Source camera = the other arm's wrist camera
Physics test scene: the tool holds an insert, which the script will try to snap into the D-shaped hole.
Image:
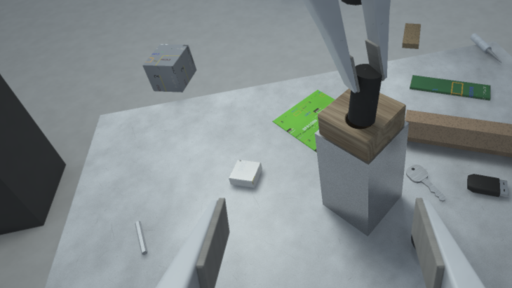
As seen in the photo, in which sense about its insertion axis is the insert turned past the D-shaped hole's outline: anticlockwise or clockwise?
clockwise
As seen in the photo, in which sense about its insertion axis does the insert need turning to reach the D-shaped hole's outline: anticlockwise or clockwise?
anticlockwise
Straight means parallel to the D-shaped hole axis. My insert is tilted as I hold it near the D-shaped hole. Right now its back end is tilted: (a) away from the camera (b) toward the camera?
a
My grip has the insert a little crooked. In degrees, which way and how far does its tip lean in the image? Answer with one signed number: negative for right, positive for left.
6.6°
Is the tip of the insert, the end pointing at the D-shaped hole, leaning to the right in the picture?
No
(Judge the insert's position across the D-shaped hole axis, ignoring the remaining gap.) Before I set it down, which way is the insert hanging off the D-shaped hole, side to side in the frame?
Right
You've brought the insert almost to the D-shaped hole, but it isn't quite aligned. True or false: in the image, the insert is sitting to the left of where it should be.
False
